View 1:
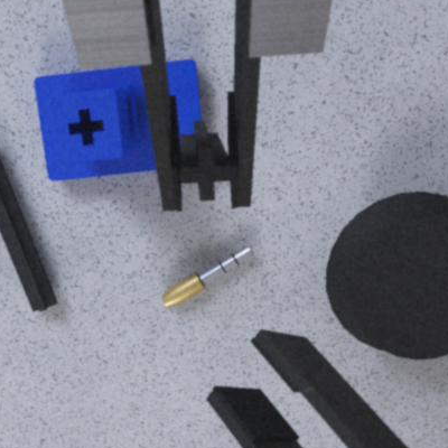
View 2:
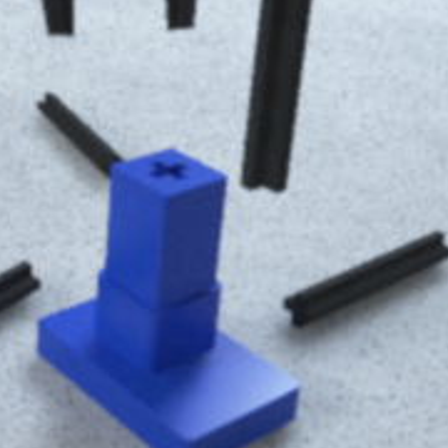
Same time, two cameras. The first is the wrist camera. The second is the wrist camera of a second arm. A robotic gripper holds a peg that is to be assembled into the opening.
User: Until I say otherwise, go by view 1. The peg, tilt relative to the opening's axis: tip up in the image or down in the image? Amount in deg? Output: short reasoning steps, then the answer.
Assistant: Tip at (199, 138)
50 mm back along its center line: (202, 156)
If it were straight, that would be at (200, 152)
The difference has a component of 3.6 px down in the image
At about 3.41 px/mm, that's 3.6 / 3.41 = 1.1 mm
Its rear end leans asin(1.1 / 50) = 1° that way, so its tip points up in the image
Answer: Up, 1°
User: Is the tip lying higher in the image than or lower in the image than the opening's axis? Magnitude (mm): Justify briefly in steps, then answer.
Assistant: Tip at (199, 138), opening at (86, 127)
Gap along the axis ≈ 15.2 mm
Pushed straight in, it lands at (199, 135)
Its miss has a component of 7.7 px down in the image
Scale that way ≈ 2.66 px/mm
Offset = 7.7 / 2.66 = 2.9 mm
Answer: Lower, 2.9 mm
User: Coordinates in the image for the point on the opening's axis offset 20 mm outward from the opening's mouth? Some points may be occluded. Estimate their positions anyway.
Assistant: (78, 131)
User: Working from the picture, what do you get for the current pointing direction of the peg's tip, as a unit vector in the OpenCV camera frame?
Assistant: [0.04, -0.30, 0.95]
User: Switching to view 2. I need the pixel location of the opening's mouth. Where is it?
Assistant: (169, 170)
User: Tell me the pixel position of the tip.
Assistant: (263, 182)
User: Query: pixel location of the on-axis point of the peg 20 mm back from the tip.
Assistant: (271, 112)
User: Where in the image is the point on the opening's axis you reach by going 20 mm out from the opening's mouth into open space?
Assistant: (174, 109)
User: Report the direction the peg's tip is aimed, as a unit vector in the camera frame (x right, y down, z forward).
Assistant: [-0.02, 0.91, 0.42]
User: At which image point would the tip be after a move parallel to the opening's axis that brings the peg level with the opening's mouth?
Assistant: (256, 233)
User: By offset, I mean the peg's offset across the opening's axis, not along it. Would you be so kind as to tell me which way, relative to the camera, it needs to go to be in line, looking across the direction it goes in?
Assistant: Away from the camera
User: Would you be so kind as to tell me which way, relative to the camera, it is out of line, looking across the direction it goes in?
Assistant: Toward the camera
